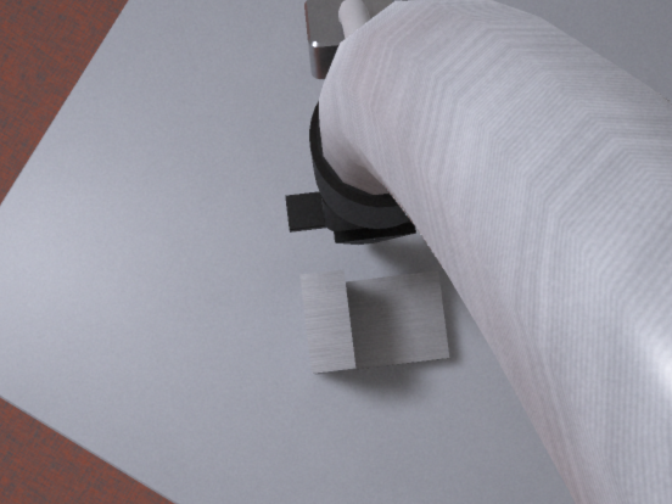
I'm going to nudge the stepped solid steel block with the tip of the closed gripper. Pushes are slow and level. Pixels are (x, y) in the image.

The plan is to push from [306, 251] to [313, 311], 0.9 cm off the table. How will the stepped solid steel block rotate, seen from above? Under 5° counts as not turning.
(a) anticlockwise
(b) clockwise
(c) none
a
